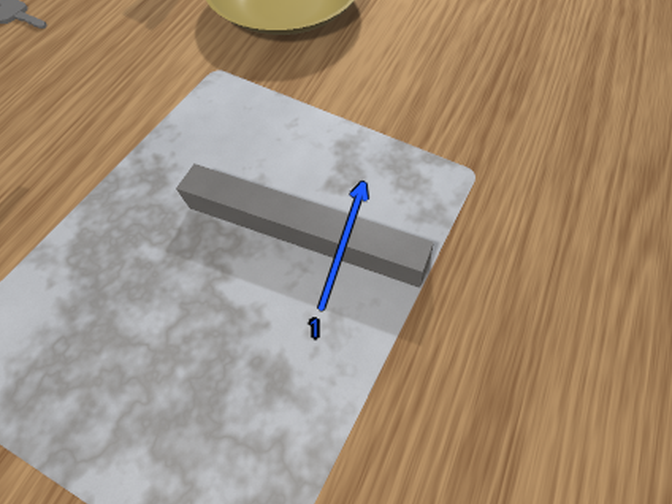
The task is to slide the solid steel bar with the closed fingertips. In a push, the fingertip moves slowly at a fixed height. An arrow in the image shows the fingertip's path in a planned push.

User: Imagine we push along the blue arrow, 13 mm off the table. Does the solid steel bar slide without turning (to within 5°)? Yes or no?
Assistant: No
